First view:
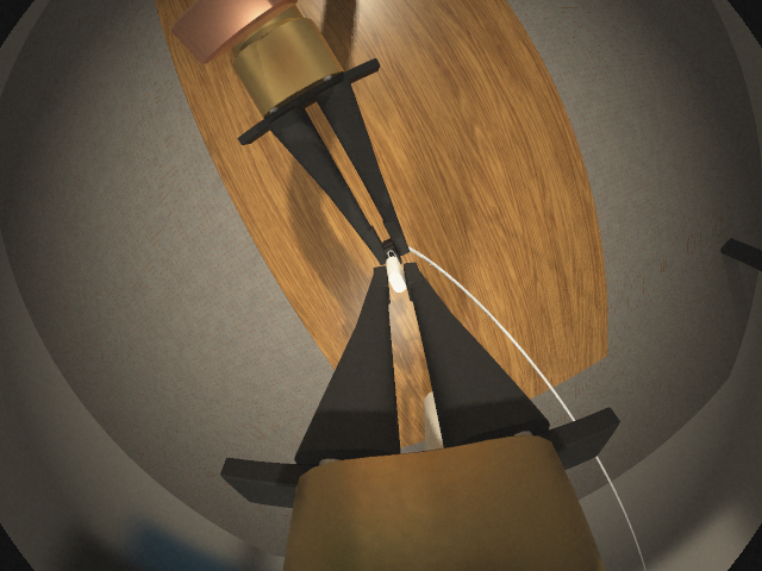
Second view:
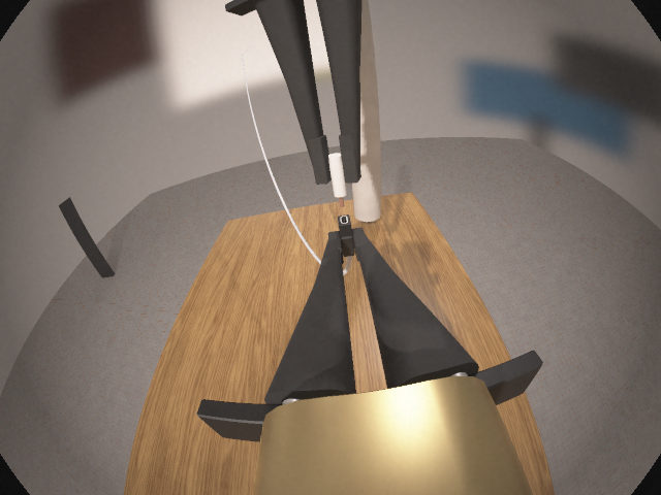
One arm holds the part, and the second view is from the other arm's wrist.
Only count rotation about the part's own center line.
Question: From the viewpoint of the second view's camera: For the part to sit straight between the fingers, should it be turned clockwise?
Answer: Yes
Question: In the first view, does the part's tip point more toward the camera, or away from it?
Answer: Away
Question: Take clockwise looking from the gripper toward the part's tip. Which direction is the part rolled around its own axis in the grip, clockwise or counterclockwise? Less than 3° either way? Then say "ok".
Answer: Counterclockwise
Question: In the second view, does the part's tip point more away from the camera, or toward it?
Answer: Away
